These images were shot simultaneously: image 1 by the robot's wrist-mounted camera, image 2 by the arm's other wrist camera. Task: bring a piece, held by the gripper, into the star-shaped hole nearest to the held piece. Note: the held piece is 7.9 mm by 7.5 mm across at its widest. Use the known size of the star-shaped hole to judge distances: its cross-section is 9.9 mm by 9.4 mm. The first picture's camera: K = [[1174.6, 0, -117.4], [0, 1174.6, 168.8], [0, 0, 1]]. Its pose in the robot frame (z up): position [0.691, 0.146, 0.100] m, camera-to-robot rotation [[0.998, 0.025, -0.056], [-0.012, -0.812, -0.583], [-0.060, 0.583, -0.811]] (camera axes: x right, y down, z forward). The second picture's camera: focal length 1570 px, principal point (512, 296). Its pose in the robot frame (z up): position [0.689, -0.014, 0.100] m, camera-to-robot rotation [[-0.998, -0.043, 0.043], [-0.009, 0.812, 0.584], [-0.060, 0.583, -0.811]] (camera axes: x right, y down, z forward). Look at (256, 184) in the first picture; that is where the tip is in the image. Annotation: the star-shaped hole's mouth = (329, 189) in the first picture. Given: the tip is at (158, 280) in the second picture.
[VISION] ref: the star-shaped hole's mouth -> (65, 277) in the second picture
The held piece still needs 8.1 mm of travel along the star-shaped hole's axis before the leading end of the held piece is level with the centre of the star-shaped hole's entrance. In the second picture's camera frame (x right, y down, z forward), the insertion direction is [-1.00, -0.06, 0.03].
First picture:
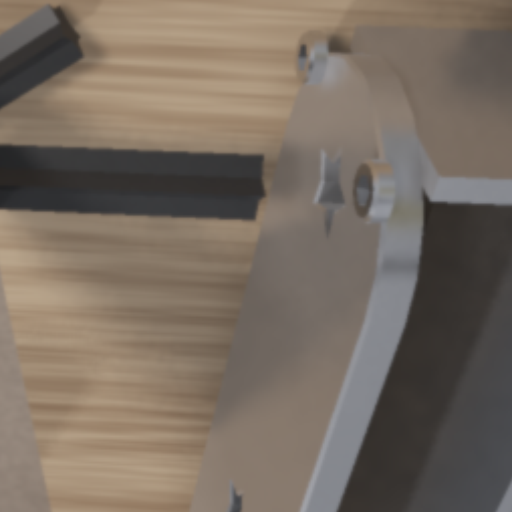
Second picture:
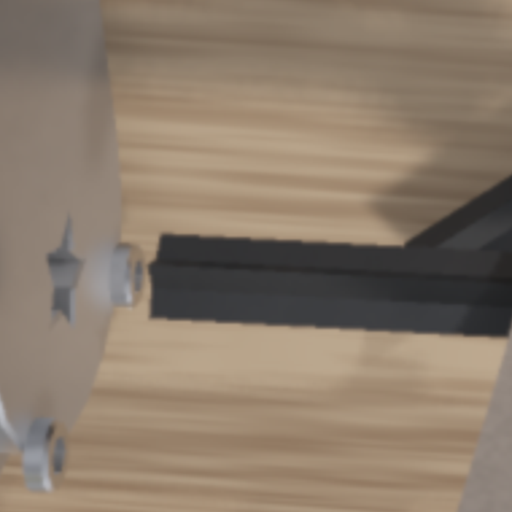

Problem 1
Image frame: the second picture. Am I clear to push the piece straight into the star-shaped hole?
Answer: Yes. It's lined up and straight, so push it straight in.
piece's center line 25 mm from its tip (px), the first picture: (37, 175)
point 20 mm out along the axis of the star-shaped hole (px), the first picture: (152, 181)
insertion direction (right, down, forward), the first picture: [1.00, 0.04, -0.04]
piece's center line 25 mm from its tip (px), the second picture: (441, 295)
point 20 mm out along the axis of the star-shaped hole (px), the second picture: (292, 291)
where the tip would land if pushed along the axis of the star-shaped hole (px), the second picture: (66, 274)
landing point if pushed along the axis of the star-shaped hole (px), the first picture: (328, 187)
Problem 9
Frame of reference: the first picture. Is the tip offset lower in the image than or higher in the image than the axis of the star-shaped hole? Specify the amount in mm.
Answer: 0 mm
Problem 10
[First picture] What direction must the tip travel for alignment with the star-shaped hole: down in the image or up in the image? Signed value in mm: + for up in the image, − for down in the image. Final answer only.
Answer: 0
